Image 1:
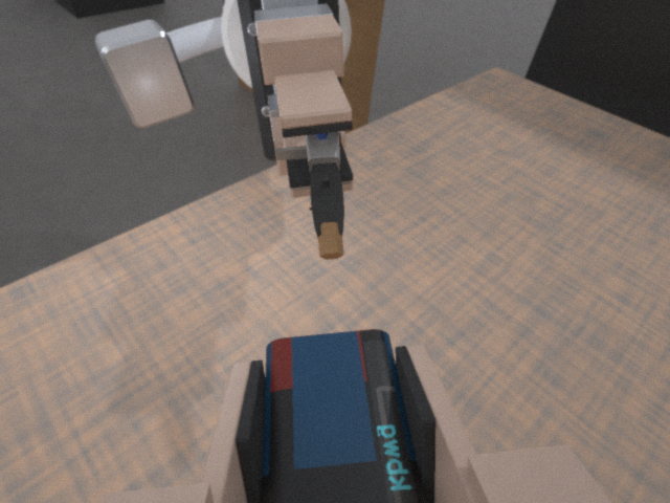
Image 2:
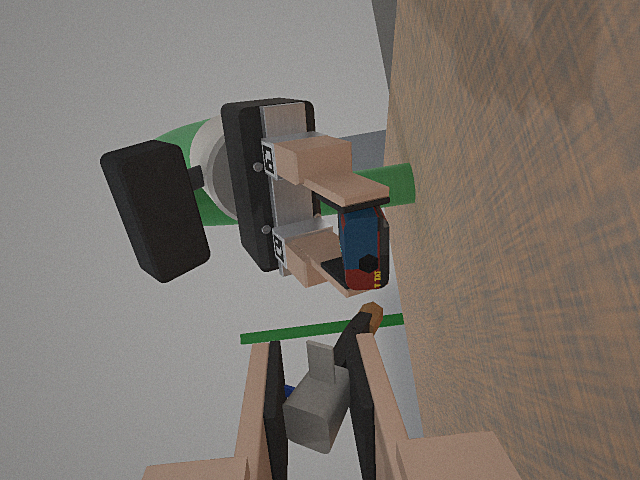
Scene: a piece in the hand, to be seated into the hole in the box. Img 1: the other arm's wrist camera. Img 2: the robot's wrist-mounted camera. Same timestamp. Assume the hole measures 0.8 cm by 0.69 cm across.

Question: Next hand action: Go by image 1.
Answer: Tilt the piece's tail end 27° away from the viewer, pivoting on its tip. Shift the piece 2.6 mm away from the viewer. Then guide it straight in.
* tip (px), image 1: (331, 256)
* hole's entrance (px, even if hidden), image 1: (343, 352)
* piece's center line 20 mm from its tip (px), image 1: (326, 191)
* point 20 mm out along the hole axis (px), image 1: (335, 287)
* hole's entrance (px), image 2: (368, 263)
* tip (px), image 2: (373, 310)
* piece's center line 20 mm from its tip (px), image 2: (347, 355)
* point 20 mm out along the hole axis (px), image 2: (377, 293)
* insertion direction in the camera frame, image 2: [-0.01, -0.40, 0.91]
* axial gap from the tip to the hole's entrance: 29.1 mm
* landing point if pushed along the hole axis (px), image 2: (361, 263)
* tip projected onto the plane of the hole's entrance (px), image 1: (342, 346)
